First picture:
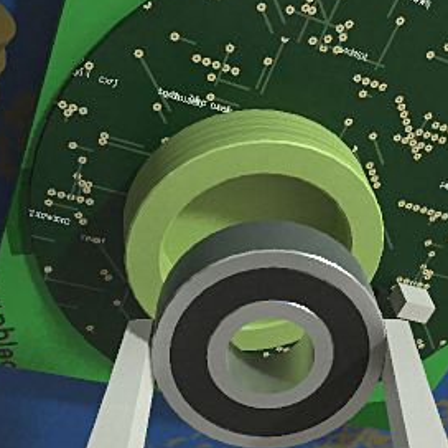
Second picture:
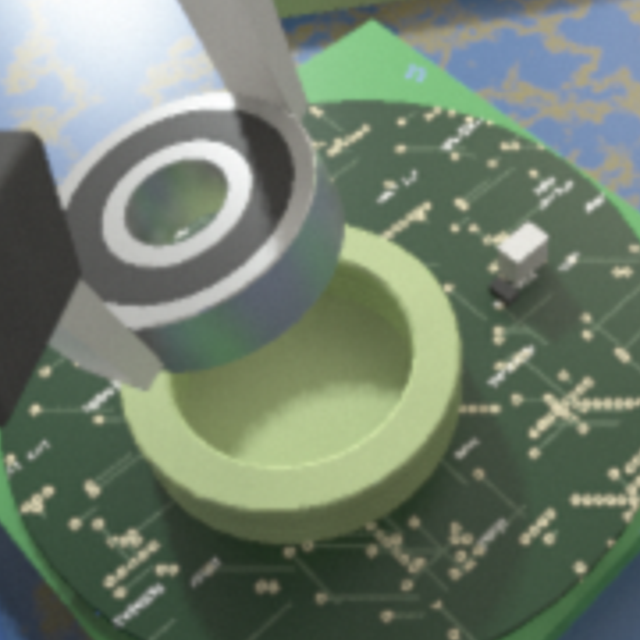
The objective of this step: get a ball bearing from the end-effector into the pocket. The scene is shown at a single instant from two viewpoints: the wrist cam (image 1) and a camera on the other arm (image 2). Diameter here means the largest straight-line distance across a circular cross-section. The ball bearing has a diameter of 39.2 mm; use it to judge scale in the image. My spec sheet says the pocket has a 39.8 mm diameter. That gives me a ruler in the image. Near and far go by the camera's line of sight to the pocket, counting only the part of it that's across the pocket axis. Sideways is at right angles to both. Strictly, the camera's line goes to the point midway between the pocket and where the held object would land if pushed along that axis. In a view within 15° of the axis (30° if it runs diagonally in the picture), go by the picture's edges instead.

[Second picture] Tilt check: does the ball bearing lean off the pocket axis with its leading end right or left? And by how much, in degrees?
Right, 12.2°
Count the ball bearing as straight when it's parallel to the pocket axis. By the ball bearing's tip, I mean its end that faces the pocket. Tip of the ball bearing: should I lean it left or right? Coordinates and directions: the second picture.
Left.
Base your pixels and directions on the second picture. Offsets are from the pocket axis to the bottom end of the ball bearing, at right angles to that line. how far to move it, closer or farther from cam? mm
closer, 2.9 mm
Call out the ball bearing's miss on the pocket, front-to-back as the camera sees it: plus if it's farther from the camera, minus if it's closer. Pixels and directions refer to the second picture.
+2.9 mm
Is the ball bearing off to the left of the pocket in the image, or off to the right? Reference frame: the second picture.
It's off to the left.
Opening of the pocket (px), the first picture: (257, 257)
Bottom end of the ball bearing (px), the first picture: (266, 321)
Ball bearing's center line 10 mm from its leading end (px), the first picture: (269, 351)
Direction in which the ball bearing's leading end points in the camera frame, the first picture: [-0.06, -0.47, 0.88]
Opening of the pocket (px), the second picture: (292, 353)
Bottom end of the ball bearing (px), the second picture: (213, 251)
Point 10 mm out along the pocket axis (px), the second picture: (282, 320)
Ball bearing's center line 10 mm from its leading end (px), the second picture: (181, 209)
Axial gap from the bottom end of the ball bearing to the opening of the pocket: 2.74 cm
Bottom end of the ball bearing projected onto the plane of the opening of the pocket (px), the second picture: (248, 351)
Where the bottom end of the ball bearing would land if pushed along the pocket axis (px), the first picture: (245, 231)
